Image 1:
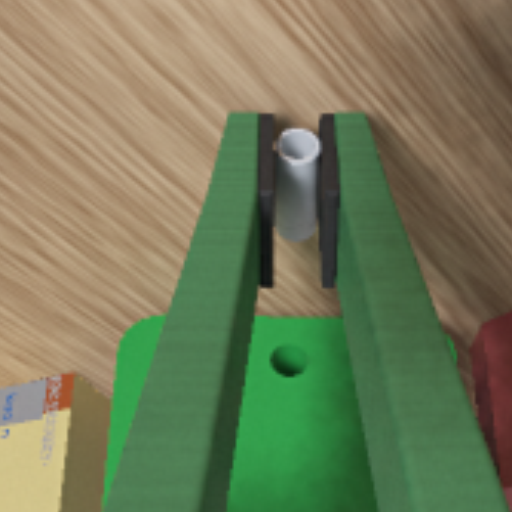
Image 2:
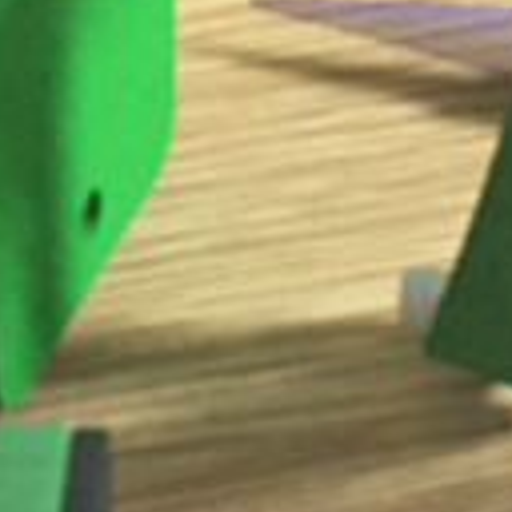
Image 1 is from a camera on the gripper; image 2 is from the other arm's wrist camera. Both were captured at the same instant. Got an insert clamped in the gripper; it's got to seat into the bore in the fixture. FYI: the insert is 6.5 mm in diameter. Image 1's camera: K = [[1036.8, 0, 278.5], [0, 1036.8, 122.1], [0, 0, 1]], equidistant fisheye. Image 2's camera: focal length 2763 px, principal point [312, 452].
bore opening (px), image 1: [289, 360]
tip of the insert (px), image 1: [295, 224]
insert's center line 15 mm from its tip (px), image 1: [297, 164]
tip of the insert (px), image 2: [403, 292]
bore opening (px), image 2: [91, 216]
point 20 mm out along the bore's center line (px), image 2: [256, 245]
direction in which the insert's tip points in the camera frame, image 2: [-0.97, -0.14, 0.21]
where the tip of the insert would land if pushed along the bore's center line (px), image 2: [92, 238]
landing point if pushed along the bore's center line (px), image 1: [288, 346]
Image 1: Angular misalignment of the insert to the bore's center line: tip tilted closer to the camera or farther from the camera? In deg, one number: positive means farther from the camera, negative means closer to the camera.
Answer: 2
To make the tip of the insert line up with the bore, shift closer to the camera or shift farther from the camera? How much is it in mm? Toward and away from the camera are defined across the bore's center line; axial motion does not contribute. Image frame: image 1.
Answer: closer, 3 mm
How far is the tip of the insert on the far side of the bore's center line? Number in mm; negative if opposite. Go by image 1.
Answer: 3
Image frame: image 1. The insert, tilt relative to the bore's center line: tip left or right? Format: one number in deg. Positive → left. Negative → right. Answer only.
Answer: -1
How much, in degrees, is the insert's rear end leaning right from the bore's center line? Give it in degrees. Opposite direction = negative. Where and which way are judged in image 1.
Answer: -1
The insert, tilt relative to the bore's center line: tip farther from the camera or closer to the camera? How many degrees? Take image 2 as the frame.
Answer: 0°
